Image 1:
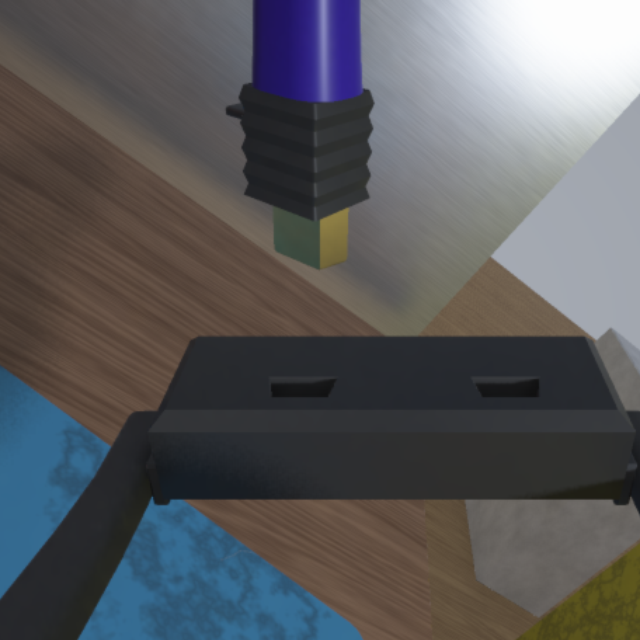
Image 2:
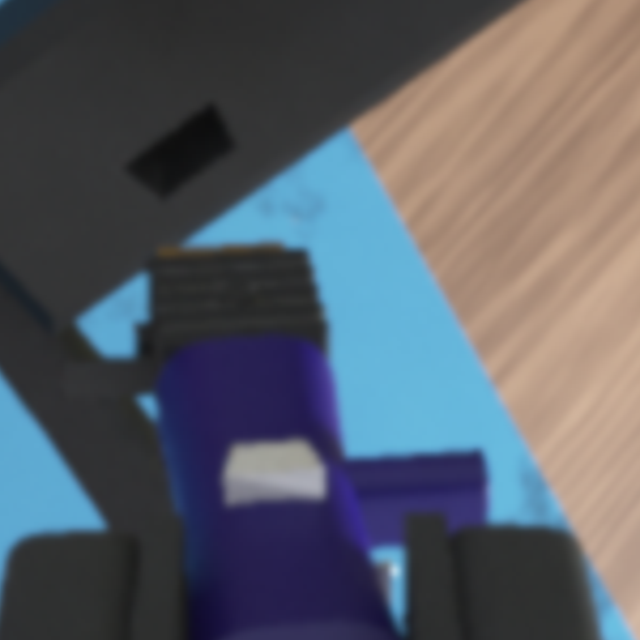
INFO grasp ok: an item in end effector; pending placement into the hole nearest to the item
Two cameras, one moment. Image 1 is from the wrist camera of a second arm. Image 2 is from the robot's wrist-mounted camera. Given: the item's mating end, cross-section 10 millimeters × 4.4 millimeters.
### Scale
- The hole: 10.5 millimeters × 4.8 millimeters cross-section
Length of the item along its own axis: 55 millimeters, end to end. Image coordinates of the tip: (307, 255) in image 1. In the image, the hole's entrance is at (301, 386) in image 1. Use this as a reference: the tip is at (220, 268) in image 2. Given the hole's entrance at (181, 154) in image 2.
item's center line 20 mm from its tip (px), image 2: (244, 391)
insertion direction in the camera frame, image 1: [0.00, 0.85, 0.53]
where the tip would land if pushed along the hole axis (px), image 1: (317, 392)
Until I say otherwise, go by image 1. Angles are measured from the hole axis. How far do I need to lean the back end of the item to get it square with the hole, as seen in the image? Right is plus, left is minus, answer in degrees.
-3°
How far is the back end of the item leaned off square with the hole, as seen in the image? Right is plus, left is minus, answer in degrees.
3°
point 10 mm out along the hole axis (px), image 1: (296, 331)
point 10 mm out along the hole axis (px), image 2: (182, 203)
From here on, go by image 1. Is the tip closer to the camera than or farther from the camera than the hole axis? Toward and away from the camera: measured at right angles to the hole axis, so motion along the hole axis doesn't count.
closer
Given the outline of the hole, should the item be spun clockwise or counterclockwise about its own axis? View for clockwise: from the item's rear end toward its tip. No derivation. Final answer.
counterclockwise
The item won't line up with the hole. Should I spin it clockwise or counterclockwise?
Spin it 36° counterclockwise.
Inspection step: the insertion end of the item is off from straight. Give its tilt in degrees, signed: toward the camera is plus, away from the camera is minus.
-2°
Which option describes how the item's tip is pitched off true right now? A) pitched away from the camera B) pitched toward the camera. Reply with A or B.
A
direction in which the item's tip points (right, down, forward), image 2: [-0.10, -0.45, 0.89]
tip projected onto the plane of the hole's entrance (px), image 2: (215, 150)
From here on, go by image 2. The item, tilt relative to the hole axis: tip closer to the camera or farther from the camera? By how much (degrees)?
1 deg farther
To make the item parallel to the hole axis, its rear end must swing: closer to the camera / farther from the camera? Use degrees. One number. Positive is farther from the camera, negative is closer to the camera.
+1
